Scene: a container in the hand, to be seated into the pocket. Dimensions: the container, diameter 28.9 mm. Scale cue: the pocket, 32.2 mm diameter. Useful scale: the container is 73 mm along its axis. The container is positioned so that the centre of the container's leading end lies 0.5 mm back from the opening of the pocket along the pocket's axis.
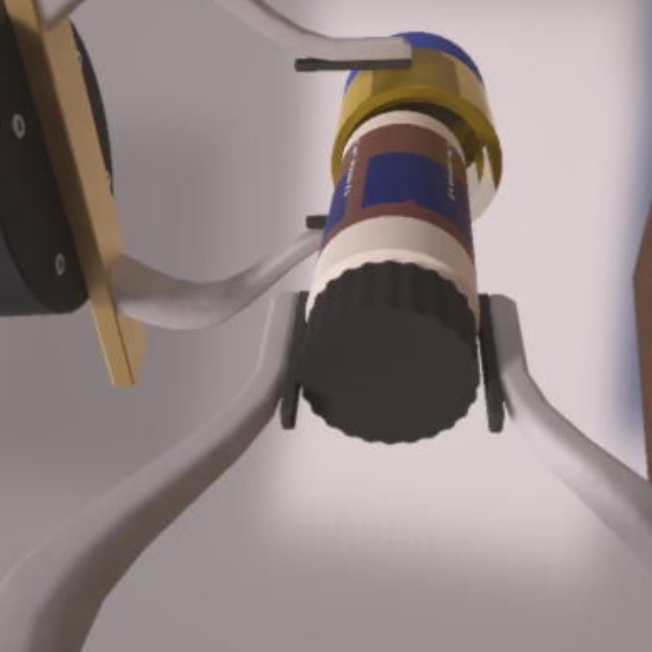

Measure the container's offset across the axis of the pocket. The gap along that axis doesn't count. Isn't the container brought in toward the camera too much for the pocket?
Yes
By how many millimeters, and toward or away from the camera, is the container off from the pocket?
1.2 mm toward the camera.
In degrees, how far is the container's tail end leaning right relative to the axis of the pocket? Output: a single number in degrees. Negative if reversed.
-2
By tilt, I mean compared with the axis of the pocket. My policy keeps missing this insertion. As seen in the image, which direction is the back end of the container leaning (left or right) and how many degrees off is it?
Left, 2 degrees
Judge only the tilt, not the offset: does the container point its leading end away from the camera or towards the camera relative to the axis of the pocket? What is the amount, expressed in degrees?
0 degrees
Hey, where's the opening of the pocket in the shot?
(416,170)
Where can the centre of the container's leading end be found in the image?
(403,166)
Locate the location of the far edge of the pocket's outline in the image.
(417,228)
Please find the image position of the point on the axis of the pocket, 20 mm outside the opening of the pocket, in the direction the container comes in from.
(417,211)
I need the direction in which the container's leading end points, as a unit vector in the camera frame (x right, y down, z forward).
[0.05, -0.55, 0.83]
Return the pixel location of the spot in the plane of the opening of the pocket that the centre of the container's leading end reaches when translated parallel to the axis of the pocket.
(403,165)
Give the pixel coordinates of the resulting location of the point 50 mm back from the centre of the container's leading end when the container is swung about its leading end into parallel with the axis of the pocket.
(403,290)
